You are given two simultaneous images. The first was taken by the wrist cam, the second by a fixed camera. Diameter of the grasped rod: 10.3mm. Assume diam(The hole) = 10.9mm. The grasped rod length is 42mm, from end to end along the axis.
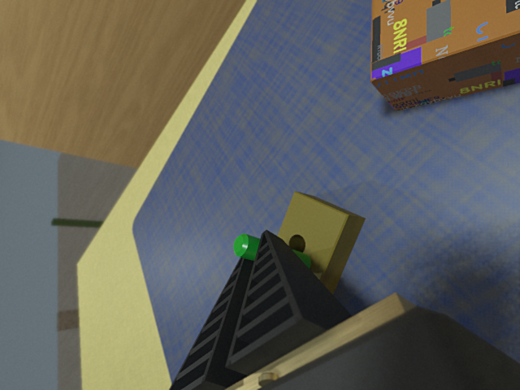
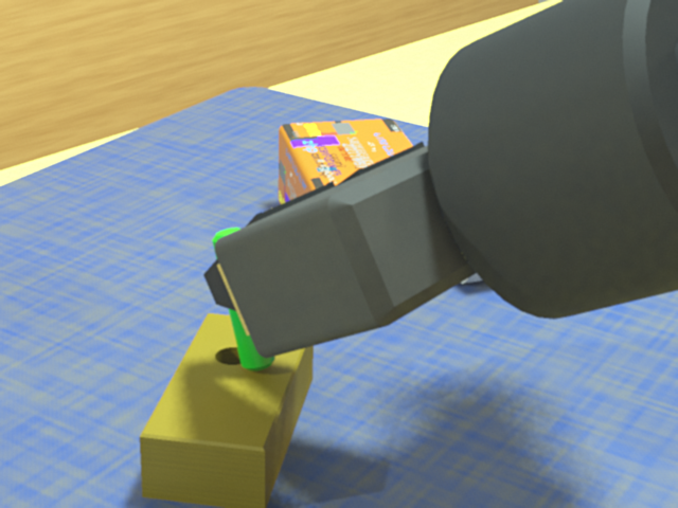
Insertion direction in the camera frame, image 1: [0.68, 0.14, 0.72]
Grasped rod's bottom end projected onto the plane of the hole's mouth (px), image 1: (306, 264)
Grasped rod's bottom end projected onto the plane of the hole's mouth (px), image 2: (259, 369)
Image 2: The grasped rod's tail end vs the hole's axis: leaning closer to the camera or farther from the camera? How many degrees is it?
Farther, 11°
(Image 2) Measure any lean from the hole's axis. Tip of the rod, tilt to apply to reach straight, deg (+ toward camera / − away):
-11°
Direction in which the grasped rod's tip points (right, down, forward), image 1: [0.77, 0.34, 0.54]
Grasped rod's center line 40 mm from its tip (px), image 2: (229, 238)
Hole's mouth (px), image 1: (296, 244)
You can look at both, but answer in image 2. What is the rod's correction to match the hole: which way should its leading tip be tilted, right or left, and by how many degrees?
Left, 12 degrees
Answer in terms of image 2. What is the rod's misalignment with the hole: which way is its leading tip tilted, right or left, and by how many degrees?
Right, 12 degrees
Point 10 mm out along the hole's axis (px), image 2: (232, 327)
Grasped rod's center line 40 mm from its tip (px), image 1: (242, 245)
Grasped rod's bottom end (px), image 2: (259, 366)
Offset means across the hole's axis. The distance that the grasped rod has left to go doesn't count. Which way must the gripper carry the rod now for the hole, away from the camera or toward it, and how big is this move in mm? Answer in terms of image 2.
Away from the camera, 8.3 mm.
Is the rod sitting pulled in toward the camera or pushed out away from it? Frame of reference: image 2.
Pulled in toward the camera, 8.3 mm.
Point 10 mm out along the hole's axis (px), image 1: (285, 244)
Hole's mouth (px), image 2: (233, 356)
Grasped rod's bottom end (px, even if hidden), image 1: (305, 264)
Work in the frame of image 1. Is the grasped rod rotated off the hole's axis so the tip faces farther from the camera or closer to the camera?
Closer
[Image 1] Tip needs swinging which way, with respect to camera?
Away from the camera.
